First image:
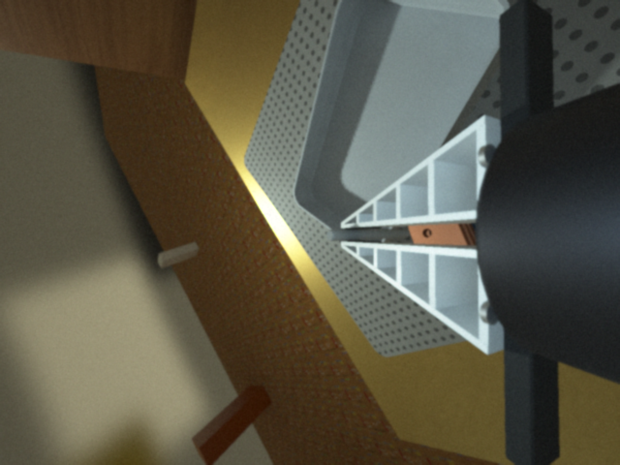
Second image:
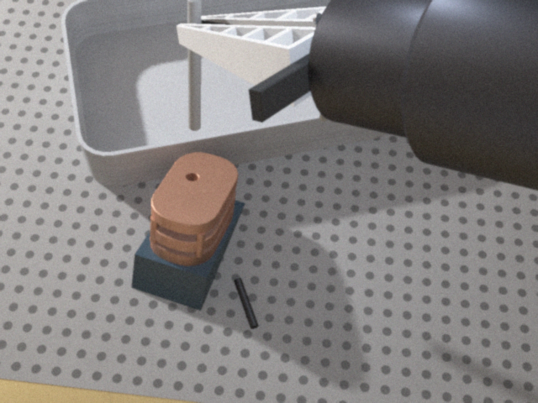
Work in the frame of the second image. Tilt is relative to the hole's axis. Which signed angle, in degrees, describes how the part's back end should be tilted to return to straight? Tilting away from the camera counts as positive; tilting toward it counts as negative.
-2°

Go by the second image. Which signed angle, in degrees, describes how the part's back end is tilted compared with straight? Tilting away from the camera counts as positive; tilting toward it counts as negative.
+2°

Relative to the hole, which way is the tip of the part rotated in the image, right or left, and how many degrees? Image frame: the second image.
Right, 4 degrees

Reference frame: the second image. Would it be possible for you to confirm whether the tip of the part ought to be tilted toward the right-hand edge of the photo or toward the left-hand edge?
It ought to be tilted toward the left-hand edge.
